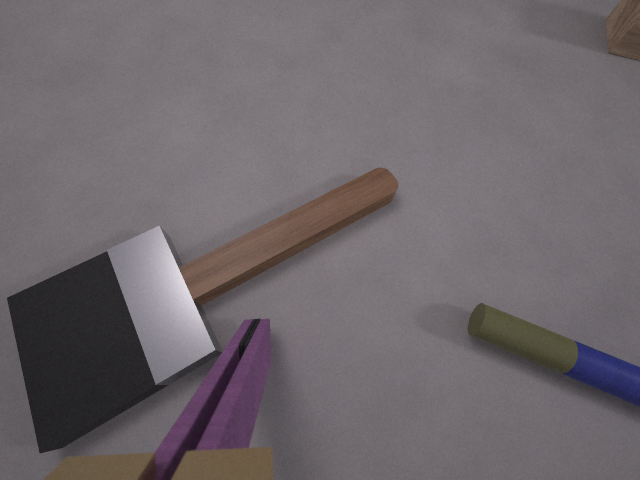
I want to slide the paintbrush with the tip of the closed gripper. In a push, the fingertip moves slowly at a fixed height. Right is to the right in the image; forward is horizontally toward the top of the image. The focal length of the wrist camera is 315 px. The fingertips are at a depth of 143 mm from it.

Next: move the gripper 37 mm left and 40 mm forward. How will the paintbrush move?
It slides, and turns counterclockwise by about 20° (seen from above).
